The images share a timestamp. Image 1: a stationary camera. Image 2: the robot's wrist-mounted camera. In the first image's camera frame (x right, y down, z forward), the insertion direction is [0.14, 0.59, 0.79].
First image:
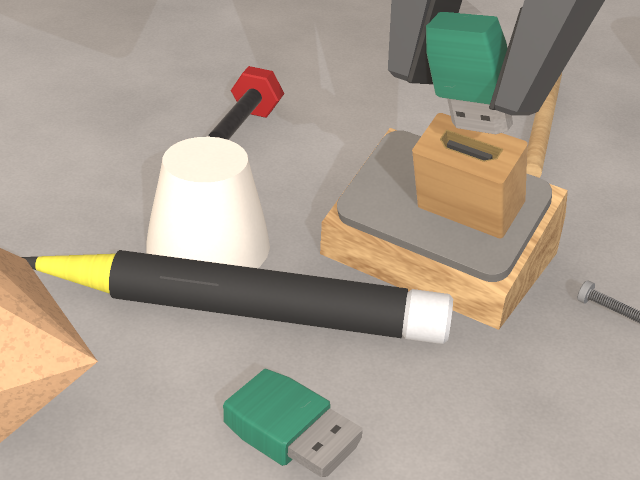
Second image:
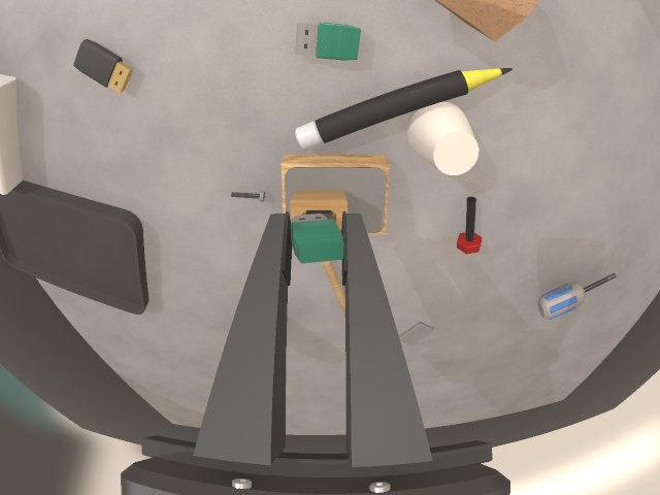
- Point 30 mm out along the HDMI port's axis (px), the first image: [466, 52]
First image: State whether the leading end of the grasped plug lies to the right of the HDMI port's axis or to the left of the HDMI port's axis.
Right
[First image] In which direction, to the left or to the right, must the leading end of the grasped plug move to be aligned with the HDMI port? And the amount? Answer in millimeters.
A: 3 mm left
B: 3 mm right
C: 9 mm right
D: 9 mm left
A
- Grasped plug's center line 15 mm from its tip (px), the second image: [315, 236]
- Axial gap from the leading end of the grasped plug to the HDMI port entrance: 10 mm
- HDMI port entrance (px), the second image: [318, 216]
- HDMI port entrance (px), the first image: [469, 147]
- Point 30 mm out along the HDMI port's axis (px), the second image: [316, 240]
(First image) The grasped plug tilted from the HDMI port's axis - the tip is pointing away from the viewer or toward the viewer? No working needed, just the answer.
Toward
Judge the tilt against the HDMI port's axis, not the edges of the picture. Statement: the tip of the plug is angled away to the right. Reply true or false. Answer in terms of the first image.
true
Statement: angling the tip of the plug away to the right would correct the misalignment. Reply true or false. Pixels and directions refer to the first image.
false
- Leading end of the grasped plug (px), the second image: [308, 219]
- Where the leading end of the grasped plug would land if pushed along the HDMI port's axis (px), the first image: [481, 156]
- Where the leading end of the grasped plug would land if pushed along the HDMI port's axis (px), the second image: [310, 212]
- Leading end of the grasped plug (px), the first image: [480, 126]
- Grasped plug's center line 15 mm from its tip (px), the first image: [470, 69]
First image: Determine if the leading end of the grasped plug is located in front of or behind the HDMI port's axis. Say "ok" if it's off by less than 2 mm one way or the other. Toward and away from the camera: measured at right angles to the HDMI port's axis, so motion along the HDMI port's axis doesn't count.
In front
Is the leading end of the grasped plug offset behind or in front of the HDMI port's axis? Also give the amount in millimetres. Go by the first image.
In front, 3 mm
